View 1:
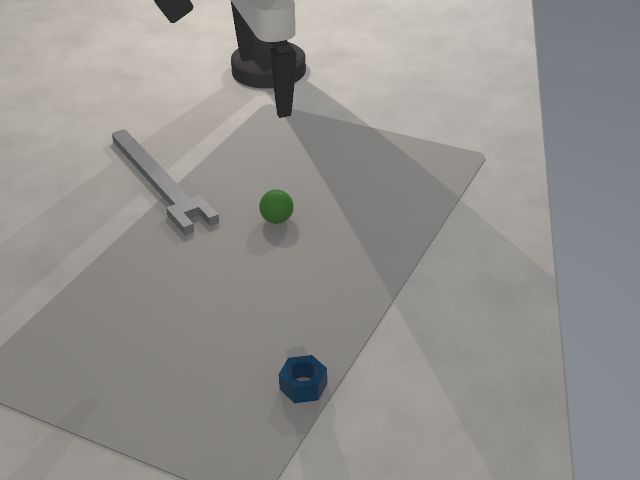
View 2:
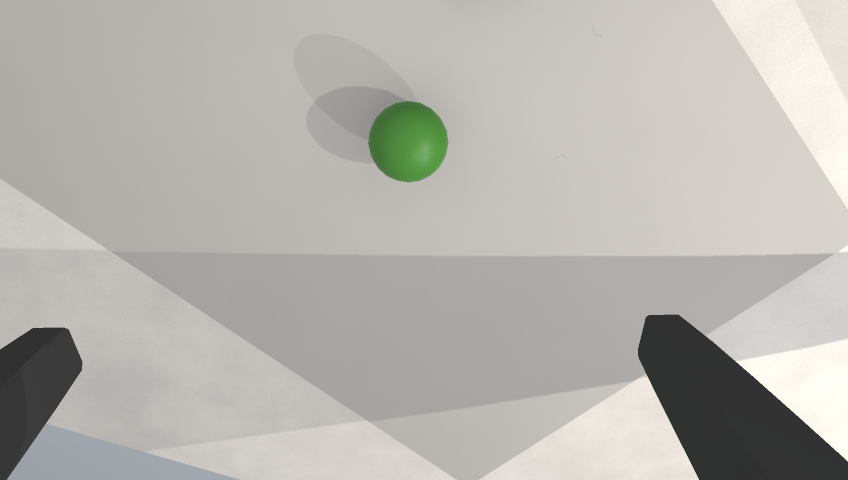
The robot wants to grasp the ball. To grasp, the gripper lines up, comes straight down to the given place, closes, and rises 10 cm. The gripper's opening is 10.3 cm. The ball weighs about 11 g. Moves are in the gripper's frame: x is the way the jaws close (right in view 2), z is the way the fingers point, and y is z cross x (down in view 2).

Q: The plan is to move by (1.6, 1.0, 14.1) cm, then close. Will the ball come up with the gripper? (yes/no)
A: yes

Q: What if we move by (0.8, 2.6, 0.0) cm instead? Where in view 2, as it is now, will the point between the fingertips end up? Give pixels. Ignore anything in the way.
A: (409, 438)

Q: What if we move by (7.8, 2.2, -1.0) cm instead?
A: (778, 455)

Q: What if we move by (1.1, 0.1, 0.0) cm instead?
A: (419, 344)

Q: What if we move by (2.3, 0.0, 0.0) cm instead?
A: (485, 337)
